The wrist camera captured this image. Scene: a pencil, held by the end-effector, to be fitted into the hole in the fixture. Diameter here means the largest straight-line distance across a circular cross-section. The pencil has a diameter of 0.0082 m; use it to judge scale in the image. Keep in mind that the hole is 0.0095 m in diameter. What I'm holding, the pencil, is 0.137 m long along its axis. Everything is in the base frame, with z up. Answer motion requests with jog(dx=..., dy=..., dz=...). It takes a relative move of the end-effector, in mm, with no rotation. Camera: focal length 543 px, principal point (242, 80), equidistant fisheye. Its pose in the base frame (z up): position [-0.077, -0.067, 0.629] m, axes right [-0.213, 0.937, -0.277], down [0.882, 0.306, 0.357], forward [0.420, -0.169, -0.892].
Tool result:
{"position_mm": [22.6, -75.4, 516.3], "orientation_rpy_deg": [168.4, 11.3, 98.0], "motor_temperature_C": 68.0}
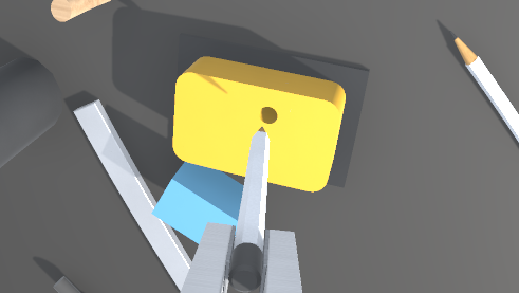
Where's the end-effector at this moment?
[22.6, -75.4, 516.3]
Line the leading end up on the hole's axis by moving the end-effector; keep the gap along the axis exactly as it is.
jog(dx=-0.8, dy=-0.1, dz=0.0)
